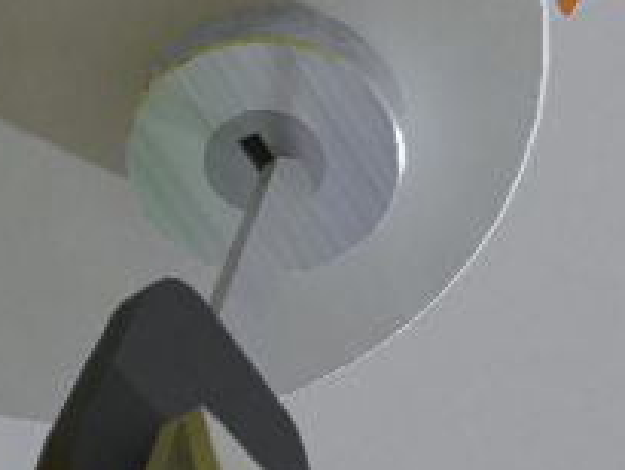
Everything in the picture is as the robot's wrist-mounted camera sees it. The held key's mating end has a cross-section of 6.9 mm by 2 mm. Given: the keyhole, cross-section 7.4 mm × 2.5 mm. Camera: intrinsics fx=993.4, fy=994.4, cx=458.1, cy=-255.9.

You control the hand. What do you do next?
Tilt the held key's back end 5° right and 6° farther from the camera, pivoting on its leading end. Turn it 6° clockwise, as seen from its back end. Move the held key 3.3 mm left. Then guide it straight in.

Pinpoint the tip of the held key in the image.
[295, 171]

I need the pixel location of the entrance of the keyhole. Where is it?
[265, 163]

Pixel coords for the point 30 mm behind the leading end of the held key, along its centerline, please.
[219, 395]

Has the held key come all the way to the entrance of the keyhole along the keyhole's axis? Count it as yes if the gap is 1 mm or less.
Yes

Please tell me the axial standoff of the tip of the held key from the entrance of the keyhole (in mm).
0.3 mm

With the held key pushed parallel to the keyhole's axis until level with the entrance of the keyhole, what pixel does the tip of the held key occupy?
[296, 169]
